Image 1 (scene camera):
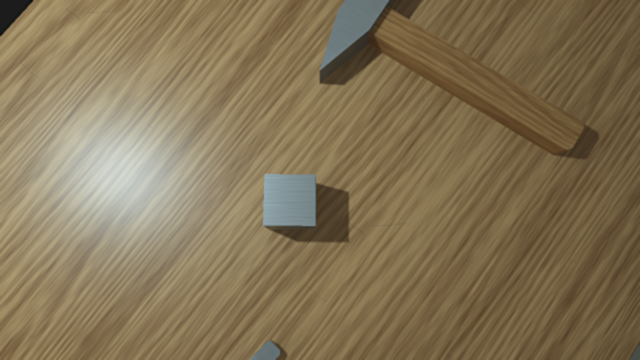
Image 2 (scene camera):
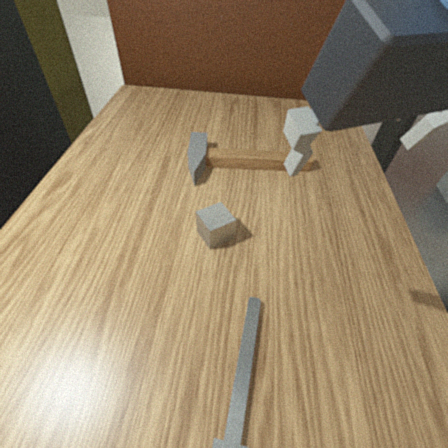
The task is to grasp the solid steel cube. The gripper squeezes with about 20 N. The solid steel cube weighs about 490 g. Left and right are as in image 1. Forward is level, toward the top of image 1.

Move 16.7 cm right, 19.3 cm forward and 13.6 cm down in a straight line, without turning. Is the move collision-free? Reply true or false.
true
